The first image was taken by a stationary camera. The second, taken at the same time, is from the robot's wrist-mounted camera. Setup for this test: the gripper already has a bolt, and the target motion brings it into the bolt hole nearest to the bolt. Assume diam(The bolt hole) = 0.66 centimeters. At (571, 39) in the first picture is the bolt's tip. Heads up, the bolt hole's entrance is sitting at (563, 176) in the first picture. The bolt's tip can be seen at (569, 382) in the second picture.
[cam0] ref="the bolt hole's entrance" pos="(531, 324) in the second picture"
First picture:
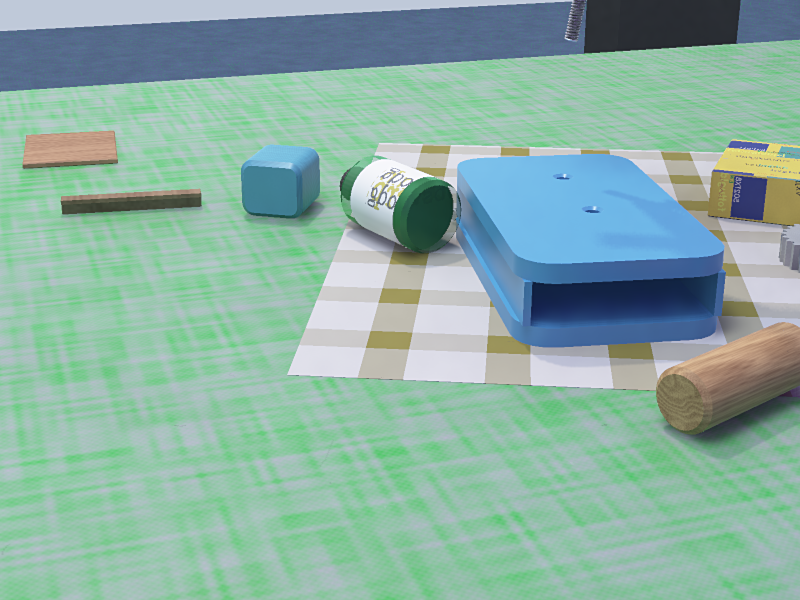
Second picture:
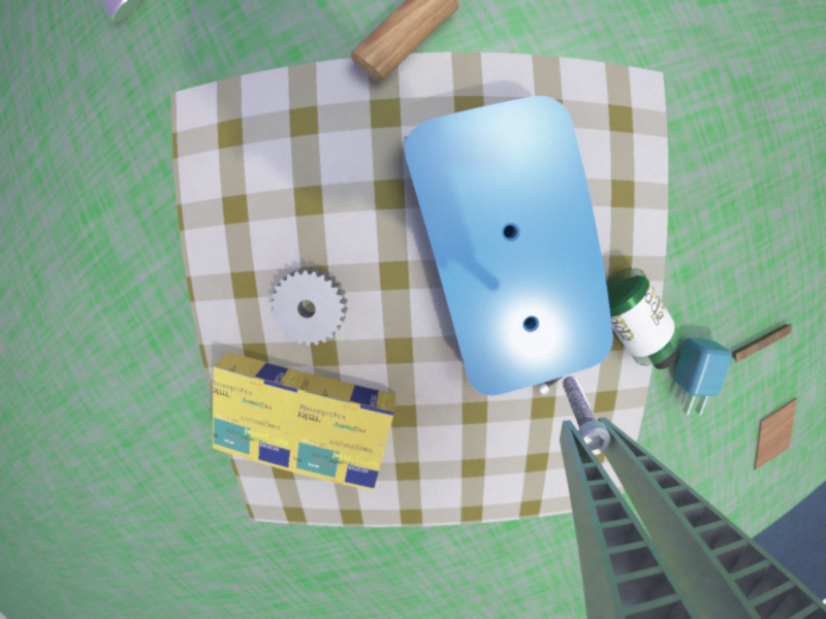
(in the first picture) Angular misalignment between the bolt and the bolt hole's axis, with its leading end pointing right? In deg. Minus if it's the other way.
-9

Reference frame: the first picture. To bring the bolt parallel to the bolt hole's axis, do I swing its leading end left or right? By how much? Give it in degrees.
9° right

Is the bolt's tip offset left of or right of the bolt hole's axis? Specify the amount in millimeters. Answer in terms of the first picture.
0.4 mm right

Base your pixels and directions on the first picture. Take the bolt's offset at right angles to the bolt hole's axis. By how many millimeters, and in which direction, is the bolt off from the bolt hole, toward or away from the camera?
3.1 mm away from the camera

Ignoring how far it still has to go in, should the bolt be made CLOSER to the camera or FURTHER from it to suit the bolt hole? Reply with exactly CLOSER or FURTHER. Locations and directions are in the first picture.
CLOSER

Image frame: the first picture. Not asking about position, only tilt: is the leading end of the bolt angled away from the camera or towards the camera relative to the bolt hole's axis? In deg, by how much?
2° away

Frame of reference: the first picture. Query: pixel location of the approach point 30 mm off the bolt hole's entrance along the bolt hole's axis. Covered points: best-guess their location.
(566, 110)

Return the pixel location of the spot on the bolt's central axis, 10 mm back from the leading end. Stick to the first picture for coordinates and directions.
(576, 16)

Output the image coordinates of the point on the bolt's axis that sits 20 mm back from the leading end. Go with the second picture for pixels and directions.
(580, 407)

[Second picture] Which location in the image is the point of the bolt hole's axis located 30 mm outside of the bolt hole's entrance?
(548, 345)

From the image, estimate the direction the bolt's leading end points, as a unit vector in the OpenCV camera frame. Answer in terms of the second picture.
[0.15, -0.27, 0.95]

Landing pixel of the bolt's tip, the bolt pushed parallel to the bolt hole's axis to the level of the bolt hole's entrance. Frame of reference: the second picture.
(529, 329)

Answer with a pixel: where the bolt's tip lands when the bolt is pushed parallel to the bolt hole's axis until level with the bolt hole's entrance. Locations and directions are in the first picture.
(564, 174)

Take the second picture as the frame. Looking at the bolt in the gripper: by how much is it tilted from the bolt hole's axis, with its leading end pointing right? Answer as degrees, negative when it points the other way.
9
